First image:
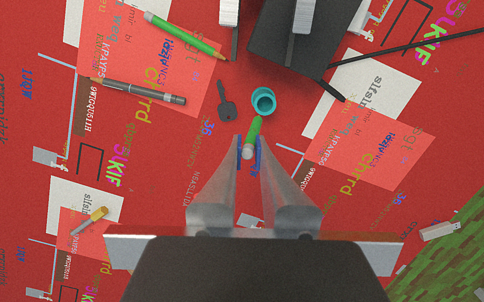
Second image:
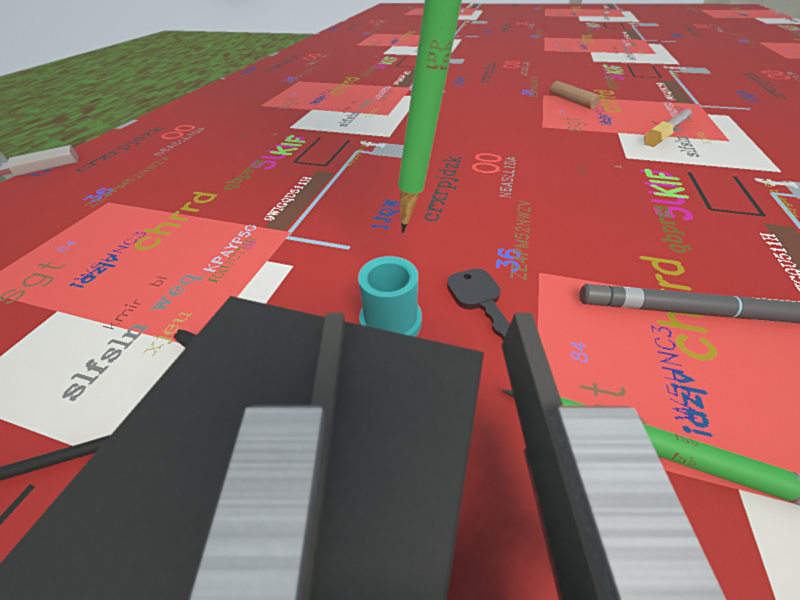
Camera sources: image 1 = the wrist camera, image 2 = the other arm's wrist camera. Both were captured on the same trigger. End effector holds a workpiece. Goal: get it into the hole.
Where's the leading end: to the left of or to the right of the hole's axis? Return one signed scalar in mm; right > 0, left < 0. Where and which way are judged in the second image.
6.1
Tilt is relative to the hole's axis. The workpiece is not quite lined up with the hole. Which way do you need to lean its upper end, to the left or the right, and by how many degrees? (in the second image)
To the left, 9°
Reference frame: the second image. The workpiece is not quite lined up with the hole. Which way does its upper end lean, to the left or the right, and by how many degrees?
To the right, 9°
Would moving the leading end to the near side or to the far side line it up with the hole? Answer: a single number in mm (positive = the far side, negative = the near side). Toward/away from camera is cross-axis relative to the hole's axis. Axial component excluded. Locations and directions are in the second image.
-7.1
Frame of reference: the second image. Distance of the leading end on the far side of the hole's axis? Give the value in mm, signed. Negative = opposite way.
7.1
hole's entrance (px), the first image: (265, 104)
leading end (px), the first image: (259, 114)
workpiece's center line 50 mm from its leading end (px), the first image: (253, 132)
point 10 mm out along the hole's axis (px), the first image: (266, 107)
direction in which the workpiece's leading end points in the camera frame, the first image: [0.16, -0.41, 0.90]
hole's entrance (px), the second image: (388, 275)
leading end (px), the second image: (402, 232)
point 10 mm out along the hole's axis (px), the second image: (387, 255)
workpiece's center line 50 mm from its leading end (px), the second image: (429, 77)
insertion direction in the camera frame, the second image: [0.03, 0.68, 0.73]
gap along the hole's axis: 14.8 mm
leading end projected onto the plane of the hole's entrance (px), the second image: (403, 263)
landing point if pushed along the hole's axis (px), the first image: (258, 110)
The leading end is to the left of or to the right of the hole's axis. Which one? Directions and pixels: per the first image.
left
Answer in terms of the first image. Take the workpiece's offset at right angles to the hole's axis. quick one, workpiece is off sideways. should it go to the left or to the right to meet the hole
to the right
